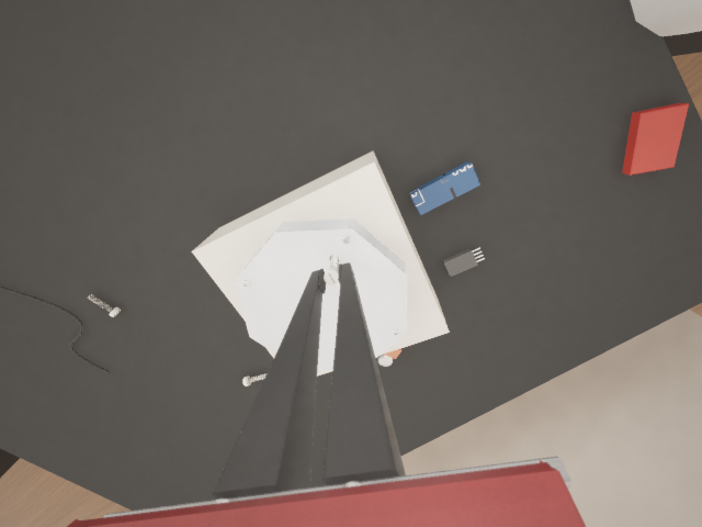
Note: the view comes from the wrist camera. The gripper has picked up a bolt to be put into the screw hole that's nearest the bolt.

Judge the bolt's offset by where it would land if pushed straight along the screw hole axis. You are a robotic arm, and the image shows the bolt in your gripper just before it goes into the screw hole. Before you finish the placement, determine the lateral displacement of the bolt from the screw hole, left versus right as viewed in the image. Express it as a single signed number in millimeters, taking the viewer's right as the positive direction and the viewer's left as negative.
+1.1 mm
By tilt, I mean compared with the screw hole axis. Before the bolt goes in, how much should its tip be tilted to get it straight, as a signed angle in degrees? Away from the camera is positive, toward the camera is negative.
-2°
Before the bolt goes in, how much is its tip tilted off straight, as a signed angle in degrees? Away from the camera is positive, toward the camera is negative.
+2°
